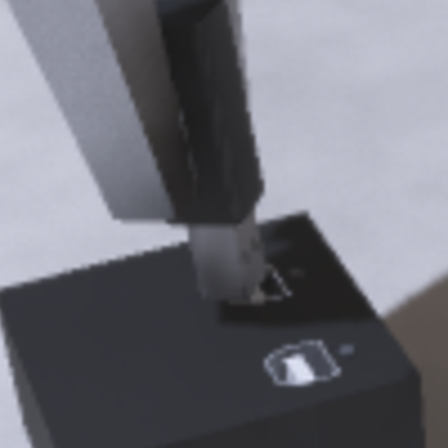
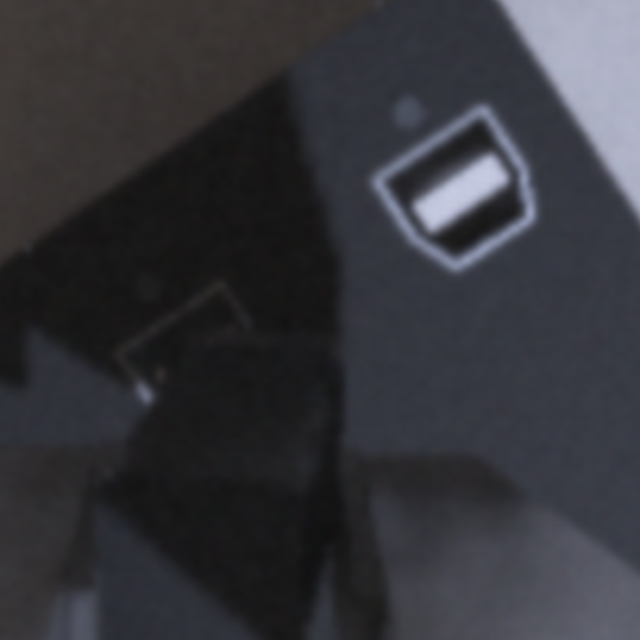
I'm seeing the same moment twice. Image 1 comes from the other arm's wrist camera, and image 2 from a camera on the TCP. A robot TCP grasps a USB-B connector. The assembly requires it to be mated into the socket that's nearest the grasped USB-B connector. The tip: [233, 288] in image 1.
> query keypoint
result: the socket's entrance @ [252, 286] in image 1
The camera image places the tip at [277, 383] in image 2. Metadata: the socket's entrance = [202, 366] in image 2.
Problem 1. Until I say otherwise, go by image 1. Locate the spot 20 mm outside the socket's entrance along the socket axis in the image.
[235, 159]
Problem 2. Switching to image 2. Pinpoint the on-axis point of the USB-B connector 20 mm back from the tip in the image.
[243, 470]
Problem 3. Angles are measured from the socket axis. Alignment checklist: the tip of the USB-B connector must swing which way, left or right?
left
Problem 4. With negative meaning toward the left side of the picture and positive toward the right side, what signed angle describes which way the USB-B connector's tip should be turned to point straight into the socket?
-4.0°
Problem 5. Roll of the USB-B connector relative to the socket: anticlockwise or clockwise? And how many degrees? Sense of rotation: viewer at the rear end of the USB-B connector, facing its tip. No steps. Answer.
35.7° clockwise
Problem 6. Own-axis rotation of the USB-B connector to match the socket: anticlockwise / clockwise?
Anticlockwise
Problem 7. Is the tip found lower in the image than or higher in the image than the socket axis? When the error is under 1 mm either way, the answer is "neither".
neither
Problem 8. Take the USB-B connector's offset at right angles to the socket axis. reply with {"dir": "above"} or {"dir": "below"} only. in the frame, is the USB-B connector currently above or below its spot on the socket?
{"dir": "below"}
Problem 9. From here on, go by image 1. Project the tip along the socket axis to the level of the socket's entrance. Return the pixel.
[236, 306]
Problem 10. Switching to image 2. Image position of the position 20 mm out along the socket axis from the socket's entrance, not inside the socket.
[179, 417]
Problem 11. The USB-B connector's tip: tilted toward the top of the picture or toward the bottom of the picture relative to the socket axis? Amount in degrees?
5.7° up
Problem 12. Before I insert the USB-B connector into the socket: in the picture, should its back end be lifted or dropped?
Lifted
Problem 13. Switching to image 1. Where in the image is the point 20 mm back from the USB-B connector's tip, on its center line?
[204, 154]
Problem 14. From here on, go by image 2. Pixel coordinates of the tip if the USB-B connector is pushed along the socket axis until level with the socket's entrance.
[279, 376]
